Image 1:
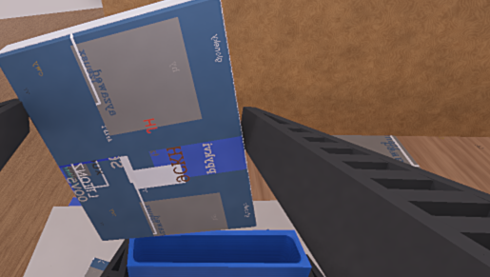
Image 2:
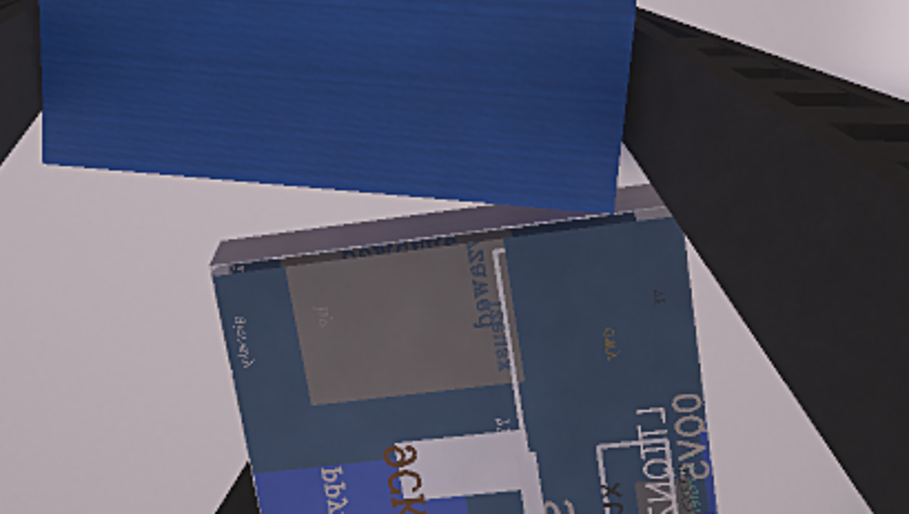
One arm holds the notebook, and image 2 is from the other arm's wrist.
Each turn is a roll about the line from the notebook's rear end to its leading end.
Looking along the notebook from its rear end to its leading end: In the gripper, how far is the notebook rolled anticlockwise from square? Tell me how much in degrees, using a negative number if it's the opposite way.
-6
